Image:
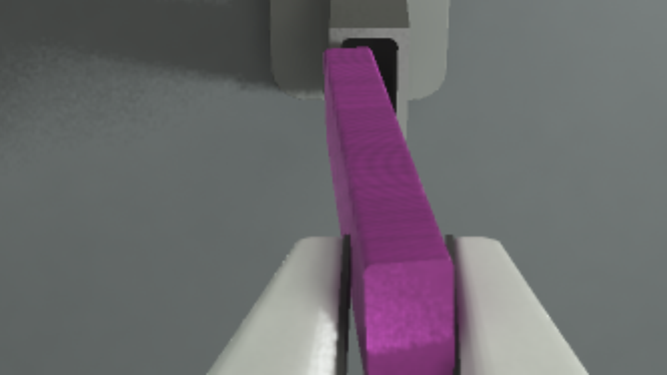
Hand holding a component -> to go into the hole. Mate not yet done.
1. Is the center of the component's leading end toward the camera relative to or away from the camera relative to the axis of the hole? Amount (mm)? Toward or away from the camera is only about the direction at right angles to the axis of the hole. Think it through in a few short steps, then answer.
Leading end at (349, 97), hole at (369, 85)
Gap along the axis ≈ 3.9 mm
Pushed straight in, it lands at (349, 84)
Its miss has a component of 0.7 px toward the camera
Scale that way ≈ 5.06 px/mm
Offset = 0.7 / 5.06 = 0.1 mm
So: toward, 0.1 mm
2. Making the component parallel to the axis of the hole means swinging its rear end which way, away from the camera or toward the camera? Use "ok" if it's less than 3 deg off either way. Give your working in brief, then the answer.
If it were straight, the component would be seen about 33° from end-on
It's seen about 18° from end-on
Its rear end leans 33 - 18 = 15° toward the camera, so its leading end points away from the camera
So: away
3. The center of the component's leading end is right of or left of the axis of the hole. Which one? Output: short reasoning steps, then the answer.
Leading end at (349, 97), hole at (369, 85)
Gap along the axis ≈ 3.9 mm
Pushed straight in, it lands at (349, 84)
Its miss has a component of 19.9 px left
Scale that way ≈ 6.03 px/mm
Offset = 19.9 / 6.03 = 3.3 mm
So: left
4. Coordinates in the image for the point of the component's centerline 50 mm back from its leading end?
(380, 226)
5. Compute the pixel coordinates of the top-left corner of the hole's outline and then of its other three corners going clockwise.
(340, 37), (398, 38), (396, 130), (341, 130)
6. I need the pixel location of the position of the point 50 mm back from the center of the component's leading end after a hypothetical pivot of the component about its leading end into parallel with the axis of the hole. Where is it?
(348, 315)
